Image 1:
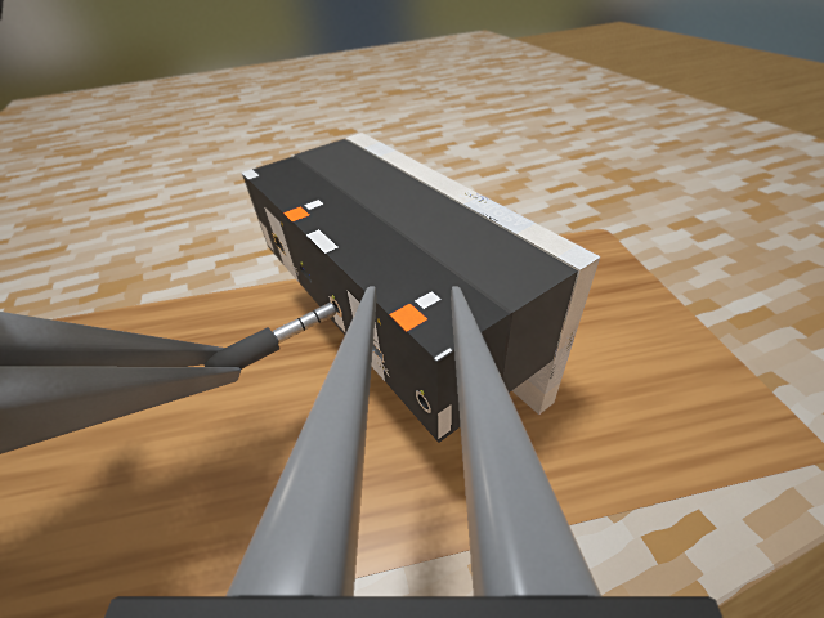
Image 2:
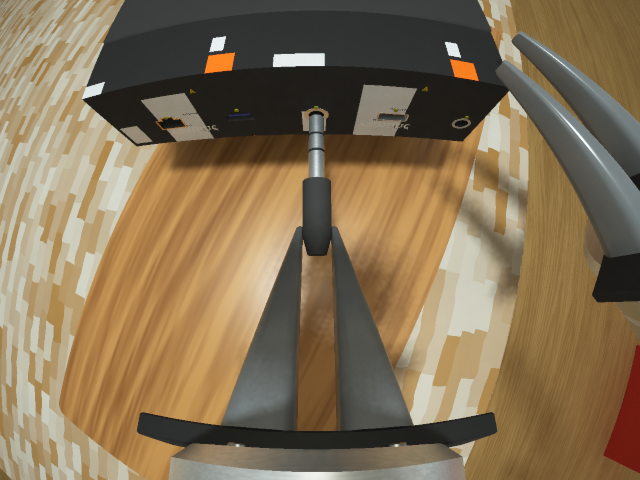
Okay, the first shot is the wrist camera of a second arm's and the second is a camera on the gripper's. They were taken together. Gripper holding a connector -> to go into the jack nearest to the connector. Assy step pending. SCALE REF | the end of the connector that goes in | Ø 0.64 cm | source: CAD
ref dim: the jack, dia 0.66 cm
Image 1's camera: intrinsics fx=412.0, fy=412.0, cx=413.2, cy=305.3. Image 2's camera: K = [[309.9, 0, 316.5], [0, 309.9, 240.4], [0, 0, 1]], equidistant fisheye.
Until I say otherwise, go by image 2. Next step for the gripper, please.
It's lined up and straight, so guide it straight in.
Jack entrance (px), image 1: (336, 306)
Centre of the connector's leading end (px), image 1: (334, 307)
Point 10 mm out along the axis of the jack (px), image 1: (317, 316)
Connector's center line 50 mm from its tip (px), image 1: (229, 360)
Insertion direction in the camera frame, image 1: [0.80, -0.44, 0.41]
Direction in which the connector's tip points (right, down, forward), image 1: [0.80, -0.44, 0.41]
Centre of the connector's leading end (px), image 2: (316, 116)
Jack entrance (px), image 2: (316, 114)
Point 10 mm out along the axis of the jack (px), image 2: (316, 134)
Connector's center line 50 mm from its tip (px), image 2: (317, 231)
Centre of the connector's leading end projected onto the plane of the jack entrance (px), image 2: (316, 114)
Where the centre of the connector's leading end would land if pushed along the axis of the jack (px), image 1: (336, 306)
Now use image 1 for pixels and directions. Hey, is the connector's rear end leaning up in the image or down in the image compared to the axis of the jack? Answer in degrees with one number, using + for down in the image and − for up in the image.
0
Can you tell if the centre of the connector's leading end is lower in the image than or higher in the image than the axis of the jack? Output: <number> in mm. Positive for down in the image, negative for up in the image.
0.0
